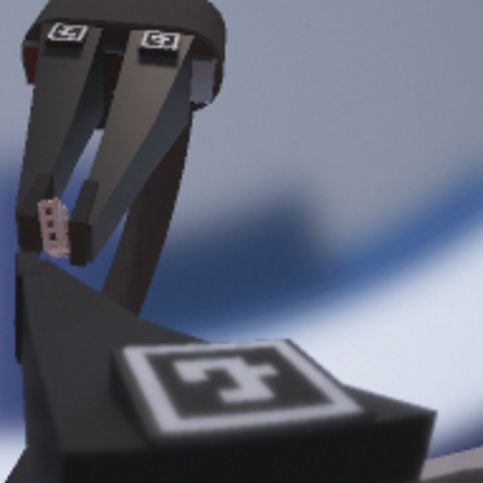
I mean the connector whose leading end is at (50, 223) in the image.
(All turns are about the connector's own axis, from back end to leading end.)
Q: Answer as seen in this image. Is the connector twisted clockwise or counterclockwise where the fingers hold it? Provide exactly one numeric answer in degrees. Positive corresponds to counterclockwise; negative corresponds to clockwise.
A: +19.5
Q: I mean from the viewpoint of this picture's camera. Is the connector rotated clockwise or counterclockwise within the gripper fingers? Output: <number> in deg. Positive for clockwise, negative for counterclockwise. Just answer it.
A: -19.5
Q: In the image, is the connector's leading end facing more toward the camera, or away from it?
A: toward
